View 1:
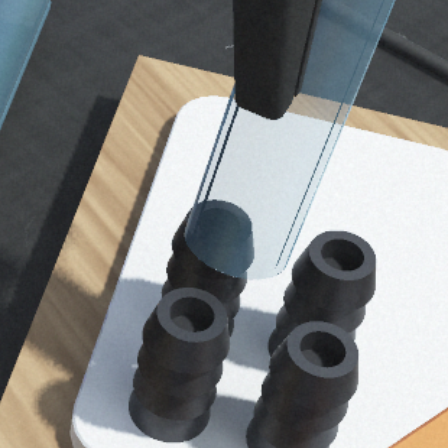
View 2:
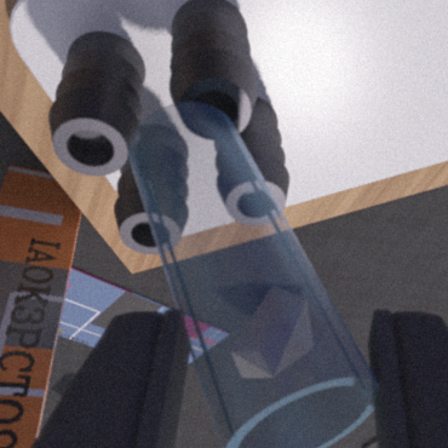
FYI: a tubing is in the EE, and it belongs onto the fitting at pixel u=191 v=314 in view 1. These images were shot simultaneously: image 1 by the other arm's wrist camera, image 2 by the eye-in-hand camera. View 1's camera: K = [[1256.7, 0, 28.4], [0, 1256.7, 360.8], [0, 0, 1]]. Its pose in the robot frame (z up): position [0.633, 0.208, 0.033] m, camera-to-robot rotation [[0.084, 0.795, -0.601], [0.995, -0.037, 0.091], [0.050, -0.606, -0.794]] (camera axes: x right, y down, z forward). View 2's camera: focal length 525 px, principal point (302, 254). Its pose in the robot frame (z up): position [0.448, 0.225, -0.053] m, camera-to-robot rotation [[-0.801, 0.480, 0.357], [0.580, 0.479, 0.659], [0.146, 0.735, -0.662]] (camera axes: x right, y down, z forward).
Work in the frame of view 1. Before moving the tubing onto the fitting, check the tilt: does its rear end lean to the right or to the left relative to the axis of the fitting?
Right
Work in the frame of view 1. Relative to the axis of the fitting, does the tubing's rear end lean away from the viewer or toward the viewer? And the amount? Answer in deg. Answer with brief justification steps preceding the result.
If it were straight, the tubing would be seen about 44° from end-on
It's seen about 58° from end-on
Its rear end leans 58 - 44 = 14° away from the viewer, so its leading end points toward the viewer
Answer: 14° away
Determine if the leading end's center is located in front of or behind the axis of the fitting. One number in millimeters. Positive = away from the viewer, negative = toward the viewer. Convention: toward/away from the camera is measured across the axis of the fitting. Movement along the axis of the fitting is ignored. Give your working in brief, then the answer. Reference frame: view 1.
View 1: leading end at (235, 247), fitting at (191, 314)
View 2: leading end at (185, 150), fitting at (90, 148)
Let g be the gap along the axis, d the offset away from view 1's camera, and s the offset to the right in view 1
s ≈ 4.4 mm
In view 1 it looks 13.2 mm out along the axis: 0.65 g + 0.76 d - 0.01 s = 13.2
In view 2 it looks -3.7 mm out along the axis: 0.61 g - 0.51 d + 0.61 s = -3.7
Solving: g = 2.4 mm, d = 15.4 mm
Answer: +15.4
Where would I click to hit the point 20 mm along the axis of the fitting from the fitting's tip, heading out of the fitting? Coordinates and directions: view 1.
(211, 233)
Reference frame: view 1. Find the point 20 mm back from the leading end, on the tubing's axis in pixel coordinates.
(271, 150)
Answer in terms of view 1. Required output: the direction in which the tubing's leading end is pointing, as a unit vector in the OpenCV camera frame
[-0.19, 0.74, 0.64]
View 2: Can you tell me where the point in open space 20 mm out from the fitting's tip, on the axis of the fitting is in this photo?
(74, 231)
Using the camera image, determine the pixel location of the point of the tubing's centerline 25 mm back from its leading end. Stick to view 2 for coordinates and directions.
(229, 251)
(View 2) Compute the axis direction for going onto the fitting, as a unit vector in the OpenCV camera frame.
[-0.15, -0.74, 0.66]
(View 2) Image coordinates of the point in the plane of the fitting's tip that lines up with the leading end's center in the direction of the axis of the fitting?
(185, 141)
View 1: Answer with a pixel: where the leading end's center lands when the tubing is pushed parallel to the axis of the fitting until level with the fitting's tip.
(233, 256)
